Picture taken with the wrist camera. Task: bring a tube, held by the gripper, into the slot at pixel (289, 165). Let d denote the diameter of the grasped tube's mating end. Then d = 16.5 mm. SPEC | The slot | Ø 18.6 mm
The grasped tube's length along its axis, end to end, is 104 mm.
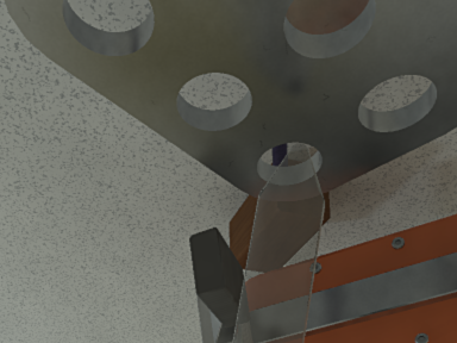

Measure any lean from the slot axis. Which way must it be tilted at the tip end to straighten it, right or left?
left

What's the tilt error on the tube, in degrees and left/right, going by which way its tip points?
11° right

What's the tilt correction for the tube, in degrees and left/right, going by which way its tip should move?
11° left

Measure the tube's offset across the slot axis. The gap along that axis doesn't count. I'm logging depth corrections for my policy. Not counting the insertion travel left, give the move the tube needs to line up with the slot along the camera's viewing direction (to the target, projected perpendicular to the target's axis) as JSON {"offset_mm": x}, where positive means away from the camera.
{"offset_mm": 18}

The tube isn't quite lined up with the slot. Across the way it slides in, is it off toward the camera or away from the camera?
toward

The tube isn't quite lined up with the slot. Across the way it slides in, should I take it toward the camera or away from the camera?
away

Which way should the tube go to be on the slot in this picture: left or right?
left

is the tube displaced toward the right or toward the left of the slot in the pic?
toward the right

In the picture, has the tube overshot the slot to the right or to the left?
It has overshot to the right.
